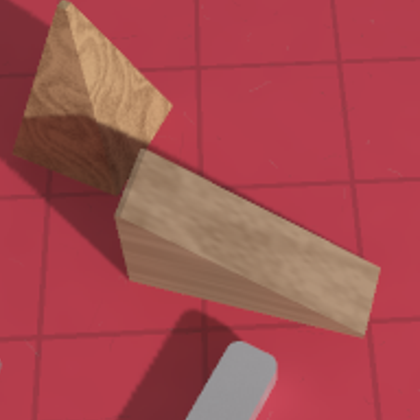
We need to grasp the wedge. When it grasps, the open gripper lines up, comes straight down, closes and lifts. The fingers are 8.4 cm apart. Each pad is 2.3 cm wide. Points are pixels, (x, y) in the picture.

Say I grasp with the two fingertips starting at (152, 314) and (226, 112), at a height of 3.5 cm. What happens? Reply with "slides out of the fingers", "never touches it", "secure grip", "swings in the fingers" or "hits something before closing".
secure grip
